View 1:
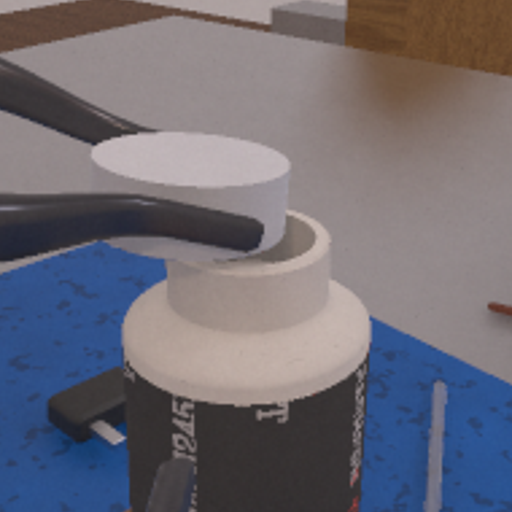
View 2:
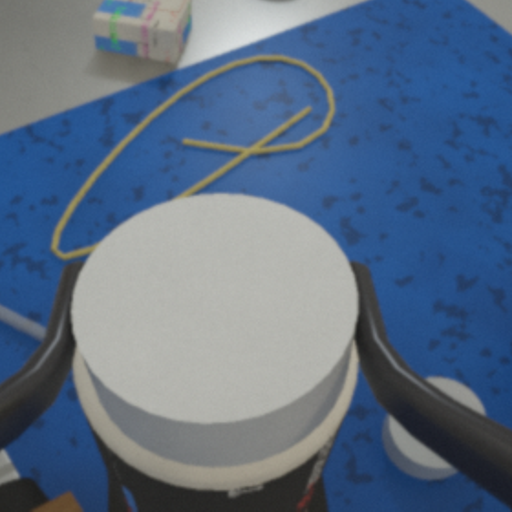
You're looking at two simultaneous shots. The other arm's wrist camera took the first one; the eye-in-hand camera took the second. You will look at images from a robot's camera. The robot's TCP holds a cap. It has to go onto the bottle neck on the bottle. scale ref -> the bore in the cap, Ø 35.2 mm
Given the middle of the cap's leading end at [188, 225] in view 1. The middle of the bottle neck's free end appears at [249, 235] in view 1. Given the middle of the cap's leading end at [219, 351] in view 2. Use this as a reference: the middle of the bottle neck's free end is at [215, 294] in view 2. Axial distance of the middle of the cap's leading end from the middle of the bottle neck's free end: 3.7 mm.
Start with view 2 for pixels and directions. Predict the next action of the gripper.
Tilt the cap's tail end 4° right and 5° toward the camera, pivoting on its leading end. Shift the cap 1 mm left and 13 mm away from the camera. Then slide it straight on.
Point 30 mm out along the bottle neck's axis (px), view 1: [250, 96]
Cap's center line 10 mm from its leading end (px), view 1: [191, 178]
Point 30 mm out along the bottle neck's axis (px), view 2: [216, 174]
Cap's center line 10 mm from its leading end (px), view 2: [215, 314]
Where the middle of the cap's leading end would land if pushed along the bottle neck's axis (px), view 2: [219, 362]
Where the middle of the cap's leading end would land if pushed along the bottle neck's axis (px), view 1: [188, 242]
